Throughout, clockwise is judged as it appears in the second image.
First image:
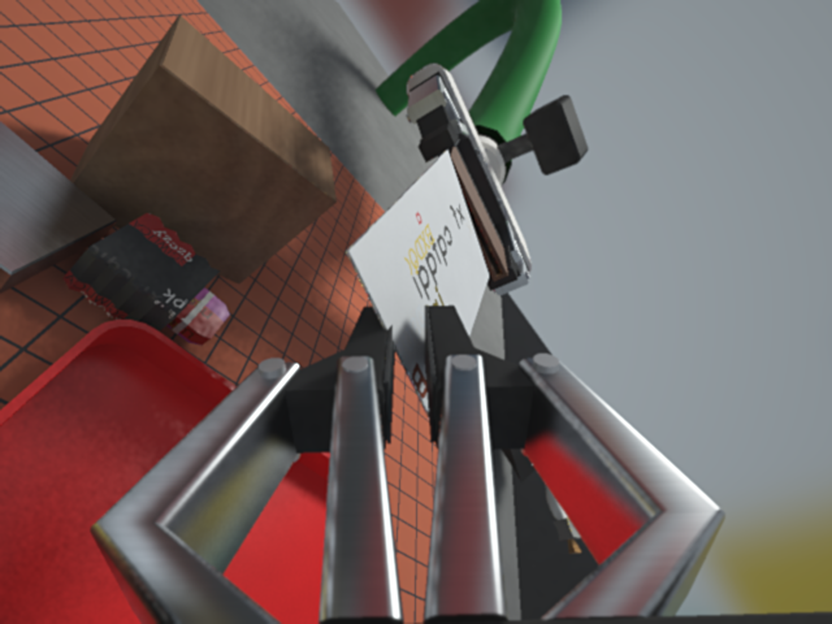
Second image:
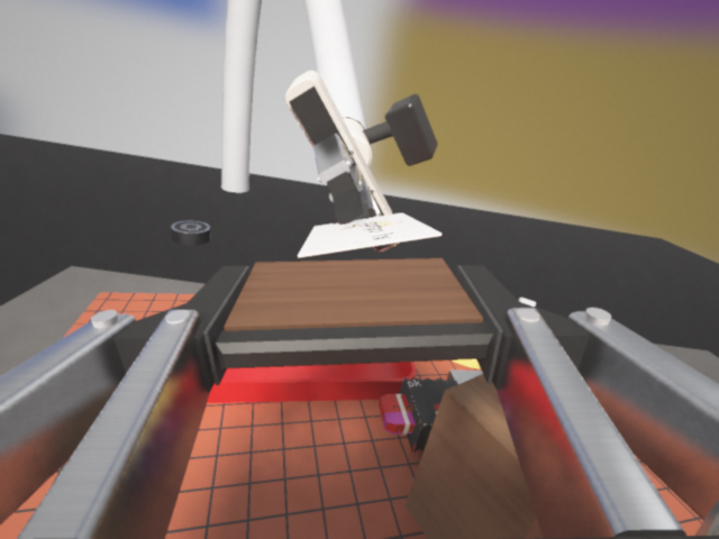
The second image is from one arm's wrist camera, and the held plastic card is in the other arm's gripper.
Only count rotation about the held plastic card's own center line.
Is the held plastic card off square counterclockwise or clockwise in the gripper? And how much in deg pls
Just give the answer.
clockwise, 22°
